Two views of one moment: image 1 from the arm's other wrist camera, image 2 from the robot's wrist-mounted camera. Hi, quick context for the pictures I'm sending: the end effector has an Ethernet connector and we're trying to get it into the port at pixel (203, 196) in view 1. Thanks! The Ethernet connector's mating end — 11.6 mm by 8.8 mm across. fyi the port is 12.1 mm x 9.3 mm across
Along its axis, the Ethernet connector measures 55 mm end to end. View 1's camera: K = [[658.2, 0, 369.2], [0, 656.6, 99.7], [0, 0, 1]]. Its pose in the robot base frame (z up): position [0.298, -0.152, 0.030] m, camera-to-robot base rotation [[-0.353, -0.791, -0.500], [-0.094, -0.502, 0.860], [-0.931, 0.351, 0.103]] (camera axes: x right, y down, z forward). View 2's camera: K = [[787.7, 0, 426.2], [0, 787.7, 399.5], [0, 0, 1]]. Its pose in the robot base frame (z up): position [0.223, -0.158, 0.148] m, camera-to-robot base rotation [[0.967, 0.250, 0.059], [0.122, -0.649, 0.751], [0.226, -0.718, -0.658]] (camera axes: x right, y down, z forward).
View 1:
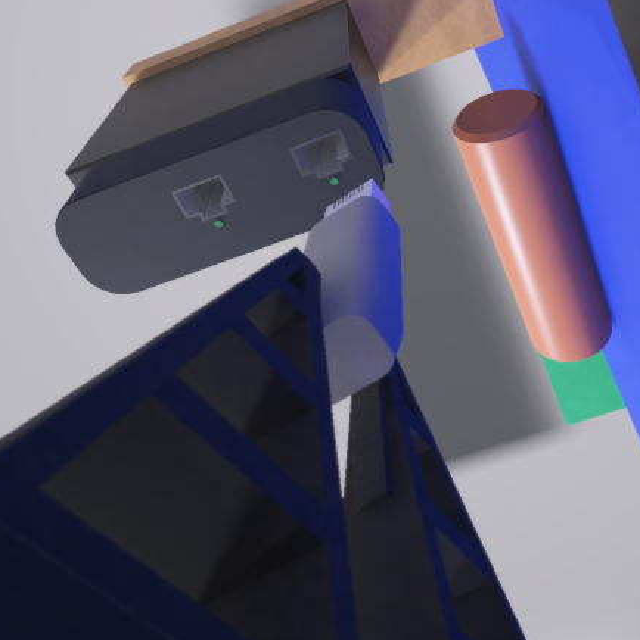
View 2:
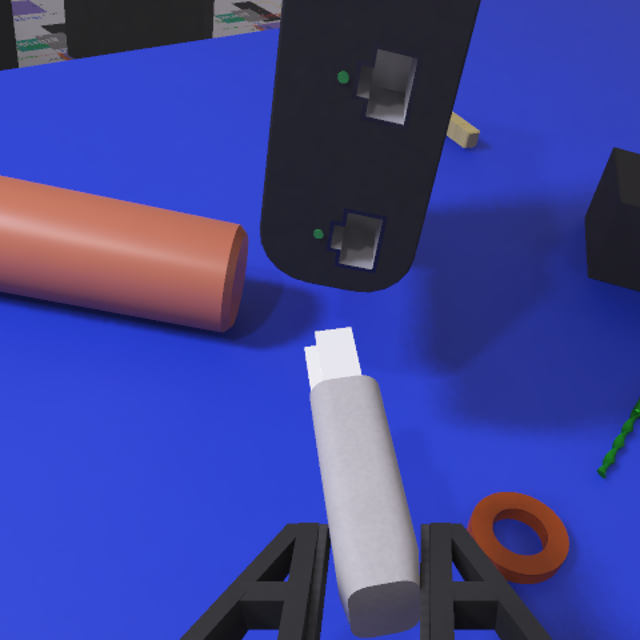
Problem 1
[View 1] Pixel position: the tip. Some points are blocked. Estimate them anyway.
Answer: (358, 205)

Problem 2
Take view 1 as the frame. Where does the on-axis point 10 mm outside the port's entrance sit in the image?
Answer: (195, 219)

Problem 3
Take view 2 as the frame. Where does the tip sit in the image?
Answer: (335, 352)

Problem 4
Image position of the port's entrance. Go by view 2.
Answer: (391, 88)

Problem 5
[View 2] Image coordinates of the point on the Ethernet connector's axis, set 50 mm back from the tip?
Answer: (379, 580)

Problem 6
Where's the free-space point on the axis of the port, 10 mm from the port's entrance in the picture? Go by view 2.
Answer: (389, 110)

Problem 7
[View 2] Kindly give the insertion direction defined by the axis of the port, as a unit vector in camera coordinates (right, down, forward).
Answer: [0.00, -0.68, 0.74]

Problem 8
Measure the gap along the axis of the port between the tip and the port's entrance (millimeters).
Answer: 26.2 mm

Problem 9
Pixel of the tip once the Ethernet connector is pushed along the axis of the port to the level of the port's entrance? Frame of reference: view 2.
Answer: (345, 273)

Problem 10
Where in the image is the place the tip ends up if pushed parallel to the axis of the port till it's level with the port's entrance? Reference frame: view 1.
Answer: (354, 147)

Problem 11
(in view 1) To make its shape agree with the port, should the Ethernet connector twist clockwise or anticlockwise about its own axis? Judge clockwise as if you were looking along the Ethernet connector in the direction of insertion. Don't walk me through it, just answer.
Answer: clockwise

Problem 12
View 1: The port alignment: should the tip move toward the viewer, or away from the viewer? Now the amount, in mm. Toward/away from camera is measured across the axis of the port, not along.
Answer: away, 20.1 mm

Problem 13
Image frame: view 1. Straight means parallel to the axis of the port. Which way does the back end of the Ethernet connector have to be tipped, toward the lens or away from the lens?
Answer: Away from the lens

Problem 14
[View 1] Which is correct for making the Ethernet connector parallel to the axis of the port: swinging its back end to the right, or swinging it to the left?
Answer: right

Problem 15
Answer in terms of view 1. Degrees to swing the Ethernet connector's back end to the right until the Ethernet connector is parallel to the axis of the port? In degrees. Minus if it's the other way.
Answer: +7
